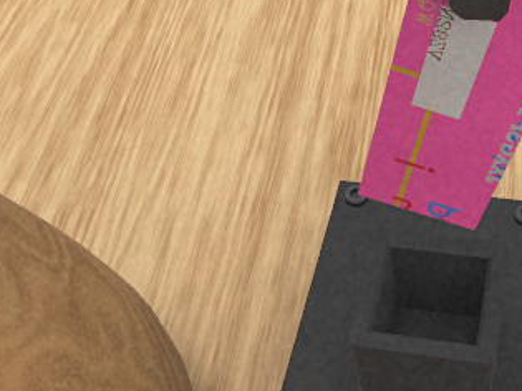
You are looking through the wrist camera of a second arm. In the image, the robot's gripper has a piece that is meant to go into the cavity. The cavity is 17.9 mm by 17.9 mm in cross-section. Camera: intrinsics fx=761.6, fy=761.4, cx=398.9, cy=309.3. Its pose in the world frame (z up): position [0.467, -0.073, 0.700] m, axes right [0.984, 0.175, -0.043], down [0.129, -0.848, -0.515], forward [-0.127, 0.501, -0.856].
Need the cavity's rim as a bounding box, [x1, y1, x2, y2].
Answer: [371, 244, 489, 343]

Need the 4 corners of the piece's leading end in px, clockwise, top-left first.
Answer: (384, 109), (491, 143), (473, 231), (357, 196)

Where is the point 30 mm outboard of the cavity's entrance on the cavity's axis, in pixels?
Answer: (430, 177)

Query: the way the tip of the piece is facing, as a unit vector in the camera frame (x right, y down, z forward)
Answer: [-0.20, 0.47, 0.86]

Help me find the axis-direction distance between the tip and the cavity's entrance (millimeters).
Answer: 34

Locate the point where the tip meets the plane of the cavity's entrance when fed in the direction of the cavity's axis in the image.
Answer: (429, 300)

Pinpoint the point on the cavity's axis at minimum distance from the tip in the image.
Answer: (430, 159)

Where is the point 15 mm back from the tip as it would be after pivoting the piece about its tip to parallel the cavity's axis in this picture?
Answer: (426, 83)

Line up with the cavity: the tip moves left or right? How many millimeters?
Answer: 0 mm

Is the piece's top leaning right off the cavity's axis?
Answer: Yes

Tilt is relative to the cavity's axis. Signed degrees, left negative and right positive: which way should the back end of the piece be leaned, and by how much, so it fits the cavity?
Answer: -14°

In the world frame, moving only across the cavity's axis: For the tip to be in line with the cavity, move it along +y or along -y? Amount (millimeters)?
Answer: 2 mm +y

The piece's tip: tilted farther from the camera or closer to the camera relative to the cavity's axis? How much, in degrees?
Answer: 2° farther

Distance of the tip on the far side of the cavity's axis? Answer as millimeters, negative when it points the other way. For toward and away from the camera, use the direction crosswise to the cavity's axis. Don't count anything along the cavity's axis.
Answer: -2

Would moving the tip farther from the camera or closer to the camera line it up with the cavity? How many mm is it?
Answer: 2 mm farther

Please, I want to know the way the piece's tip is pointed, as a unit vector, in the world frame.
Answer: [-0.25, -0.01, -0.97]

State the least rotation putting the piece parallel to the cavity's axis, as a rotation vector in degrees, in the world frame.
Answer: [0, -14, 0]

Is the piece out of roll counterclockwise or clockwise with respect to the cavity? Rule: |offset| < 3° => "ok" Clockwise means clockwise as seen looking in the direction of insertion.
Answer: ok

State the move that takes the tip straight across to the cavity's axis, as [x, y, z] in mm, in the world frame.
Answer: [0.1, 1.7, 0.0]
